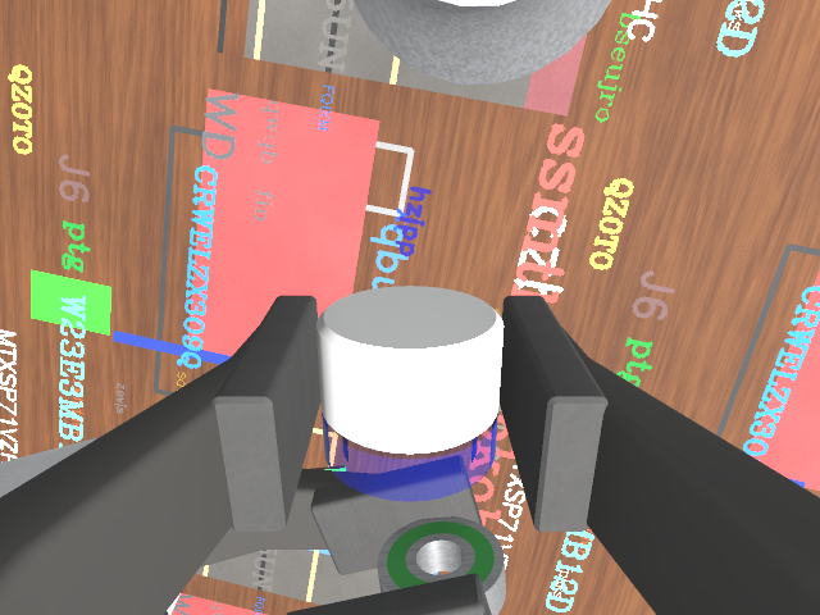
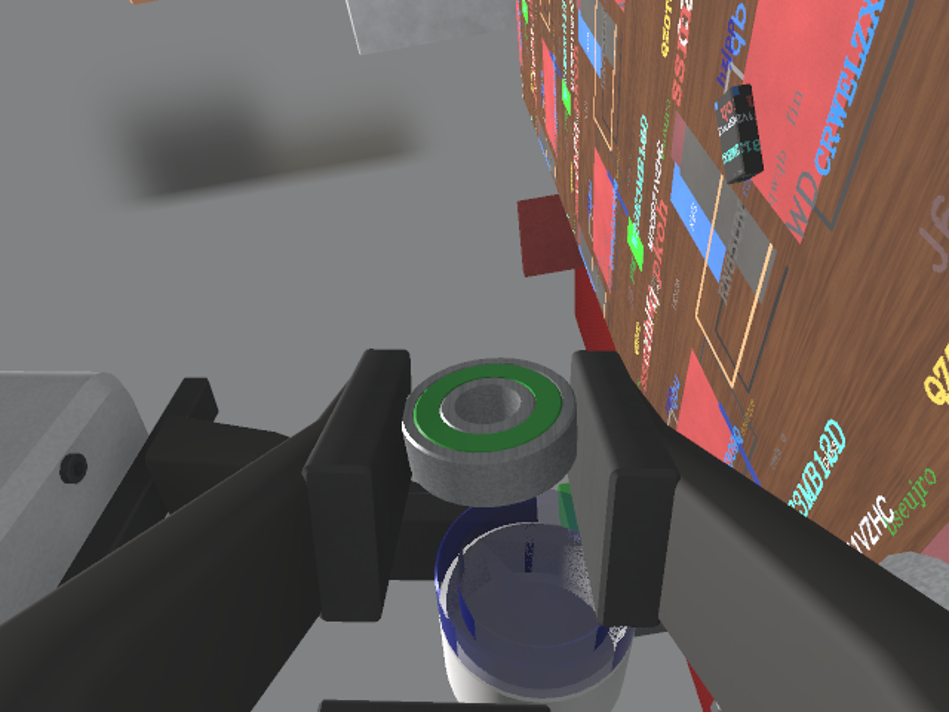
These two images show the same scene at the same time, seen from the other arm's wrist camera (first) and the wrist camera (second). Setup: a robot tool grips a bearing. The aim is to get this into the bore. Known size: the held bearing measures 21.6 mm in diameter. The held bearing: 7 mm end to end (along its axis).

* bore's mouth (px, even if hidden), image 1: (410, 445)
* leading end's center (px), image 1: (440, 556)
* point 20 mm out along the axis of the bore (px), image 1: (410, 539)
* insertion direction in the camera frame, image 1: [0.00, -0.94, -0.35]
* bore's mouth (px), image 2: (537, 565)
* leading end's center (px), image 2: (492, 445)
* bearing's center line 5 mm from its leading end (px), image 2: (488, 414)
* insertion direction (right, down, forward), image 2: [0.04, 0.79, 0.61]
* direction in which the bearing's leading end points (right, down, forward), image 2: [0.11, 0.85, 0.52]
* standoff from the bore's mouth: 18.3 mm
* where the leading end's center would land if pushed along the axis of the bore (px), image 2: (495, 534)
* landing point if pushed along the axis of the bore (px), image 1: (442, 467)
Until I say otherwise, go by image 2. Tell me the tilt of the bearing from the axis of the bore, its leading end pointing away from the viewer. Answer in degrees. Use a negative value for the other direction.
-6
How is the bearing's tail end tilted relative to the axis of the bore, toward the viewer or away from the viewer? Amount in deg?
6 degrees away
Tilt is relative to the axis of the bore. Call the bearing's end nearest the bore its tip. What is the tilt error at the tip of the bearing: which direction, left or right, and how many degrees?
Right, 5°
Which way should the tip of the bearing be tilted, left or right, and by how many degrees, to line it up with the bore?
Left, 5 degrees
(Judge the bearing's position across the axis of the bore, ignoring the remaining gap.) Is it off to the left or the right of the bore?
left
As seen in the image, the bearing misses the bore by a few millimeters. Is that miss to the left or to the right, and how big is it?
To the left, 6.0 mm
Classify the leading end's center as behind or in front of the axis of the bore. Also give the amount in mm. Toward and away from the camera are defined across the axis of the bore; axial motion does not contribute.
5.0 mm behind
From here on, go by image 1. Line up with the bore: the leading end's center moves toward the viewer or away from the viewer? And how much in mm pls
5.7 mm away
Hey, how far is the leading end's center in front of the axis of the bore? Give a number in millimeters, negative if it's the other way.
+5.7
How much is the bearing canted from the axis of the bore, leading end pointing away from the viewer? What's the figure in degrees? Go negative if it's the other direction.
+4
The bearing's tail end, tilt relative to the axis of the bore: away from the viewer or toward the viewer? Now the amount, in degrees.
4 degrees toward
